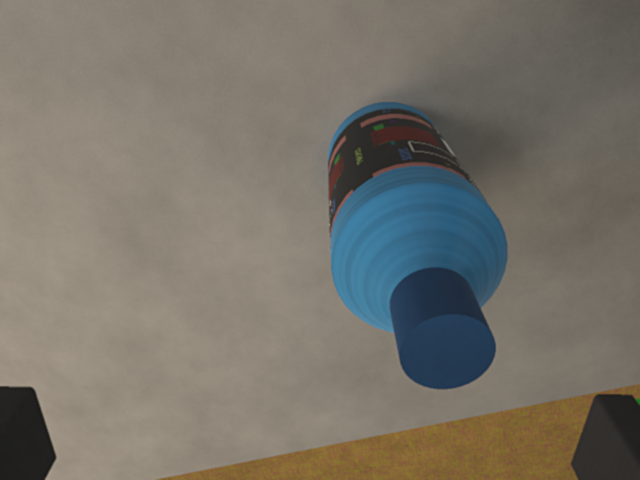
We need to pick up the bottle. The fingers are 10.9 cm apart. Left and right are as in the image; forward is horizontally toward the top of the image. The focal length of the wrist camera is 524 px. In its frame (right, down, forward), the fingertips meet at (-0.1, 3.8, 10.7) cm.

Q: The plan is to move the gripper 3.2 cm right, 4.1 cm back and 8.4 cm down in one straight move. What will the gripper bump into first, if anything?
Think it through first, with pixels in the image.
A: Path of the gripper's tip: (314, 426) to (402, 331)
Height above the table: 21.2 cm to 12.8 cm
Nothing is in the way.
Answer: Nothing
